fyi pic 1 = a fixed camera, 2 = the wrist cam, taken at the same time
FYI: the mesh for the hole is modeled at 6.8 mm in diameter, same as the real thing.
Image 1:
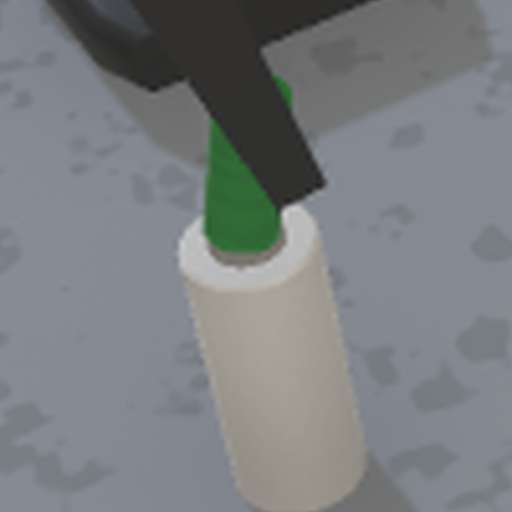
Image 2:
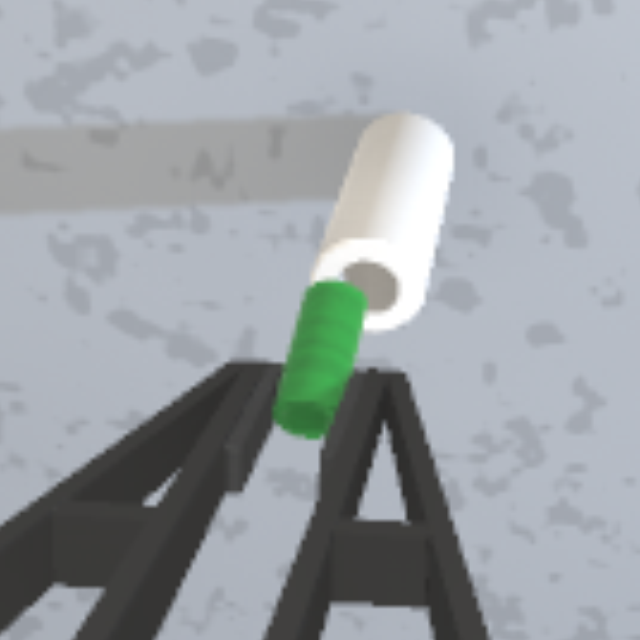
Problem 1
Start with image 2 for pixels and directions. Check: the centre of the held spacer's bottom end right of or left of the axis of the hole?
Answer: Left
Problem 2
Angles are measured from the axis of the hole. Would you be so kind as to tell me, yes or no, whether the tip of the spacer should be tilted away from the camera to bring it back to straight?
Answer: Yes
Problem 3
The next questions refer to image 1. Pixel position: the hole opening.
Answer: [247, 240]
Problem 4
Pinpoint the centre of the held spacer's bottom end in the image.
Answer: [241, 230]
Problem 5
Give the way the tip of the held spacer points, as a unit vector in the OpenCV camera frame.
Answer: [-0.18, 0.78, 0.60]
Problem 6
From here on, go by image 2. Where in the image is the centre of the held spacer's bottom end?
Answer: [335, 300]
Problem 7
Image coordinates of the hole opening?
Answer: [367, 287]
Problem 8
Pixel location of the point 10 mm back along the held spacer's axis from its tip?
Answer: [316, 381]
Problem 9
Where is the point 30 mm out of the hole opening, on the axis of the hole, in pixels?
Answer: [306, 497]
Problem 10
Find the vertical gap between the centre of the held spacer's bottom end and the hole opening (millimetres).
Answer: 4
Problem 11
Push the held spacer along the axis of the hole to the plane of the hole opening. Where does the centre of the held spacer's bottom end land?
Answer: [342, 280]
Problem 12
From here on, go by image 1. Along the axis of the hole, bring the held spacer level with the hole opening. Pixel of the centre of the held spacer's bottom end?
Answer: [249, 261]
